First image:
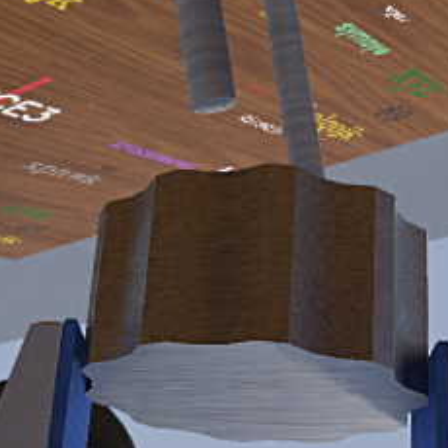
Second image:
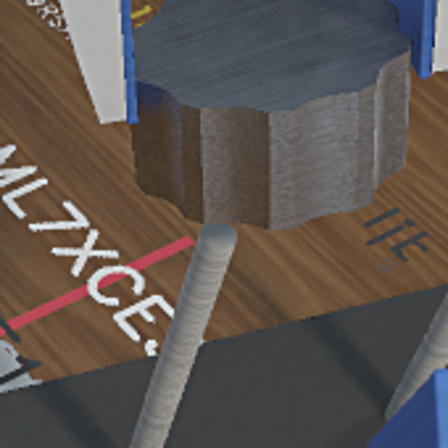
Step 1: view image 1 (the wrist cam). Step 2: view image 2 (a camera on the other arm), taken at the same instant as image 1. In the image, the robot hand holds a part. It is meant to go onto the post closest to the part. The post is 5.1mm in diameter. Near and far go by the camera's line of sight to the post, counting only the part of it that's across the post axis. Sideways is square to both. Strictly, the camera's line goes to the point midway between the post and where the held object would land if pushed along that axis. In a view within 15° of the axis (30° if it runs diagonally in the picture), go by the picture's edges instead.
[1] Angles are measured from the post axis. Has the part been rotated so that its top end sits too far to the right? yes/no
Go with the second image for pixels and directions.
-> no
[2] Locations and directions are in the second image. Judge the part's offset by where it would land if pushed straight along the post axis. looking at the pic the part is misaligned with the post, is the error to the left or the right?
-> to the right
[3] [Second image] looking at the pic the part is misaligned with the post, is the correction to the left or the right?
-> to the left
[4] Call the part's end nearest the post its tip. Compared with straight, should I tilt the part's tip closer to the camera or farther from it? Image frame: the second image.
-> Farther from the camera.
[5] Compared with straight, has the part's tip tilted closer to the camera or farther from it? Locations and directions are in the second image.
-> Closer to the camera.
